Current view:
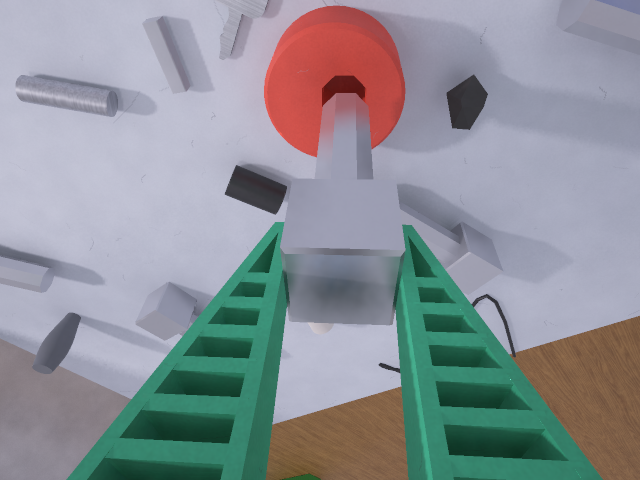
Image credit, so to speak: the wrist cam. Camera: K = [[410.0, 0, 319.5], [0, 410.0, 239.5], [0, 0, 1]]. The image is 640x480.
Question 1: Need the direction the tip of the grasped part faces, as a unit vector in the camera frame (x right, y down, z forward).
[0.06, -0.68, 0.73]

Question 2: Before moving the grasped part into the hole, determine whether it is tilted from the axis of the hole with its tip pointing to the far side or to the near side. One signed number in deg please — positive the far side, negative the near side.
0

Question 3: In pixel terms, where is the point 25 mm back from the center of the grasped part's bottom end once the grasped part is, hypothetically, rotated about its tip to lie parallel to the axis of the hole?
(344, 148)

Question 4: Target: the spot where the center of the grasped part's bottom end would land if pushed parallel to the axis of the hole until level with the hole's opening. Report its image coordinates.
(345, 98)

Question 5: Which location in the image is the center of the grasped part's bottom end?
(345, 114)

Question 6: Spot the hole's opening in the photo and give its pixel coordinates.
(343, 97)

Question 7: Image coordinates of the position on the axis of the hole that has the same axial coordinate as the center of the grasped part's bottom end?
(343, 114)

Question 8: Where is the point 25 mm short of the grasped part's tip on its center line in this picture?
(344, 148)

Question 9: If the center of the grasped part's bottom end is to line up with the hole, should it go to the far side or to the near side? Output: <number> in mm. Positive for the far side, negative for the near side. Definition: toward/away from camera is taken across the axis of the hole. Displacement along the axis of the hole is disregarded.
-0.2
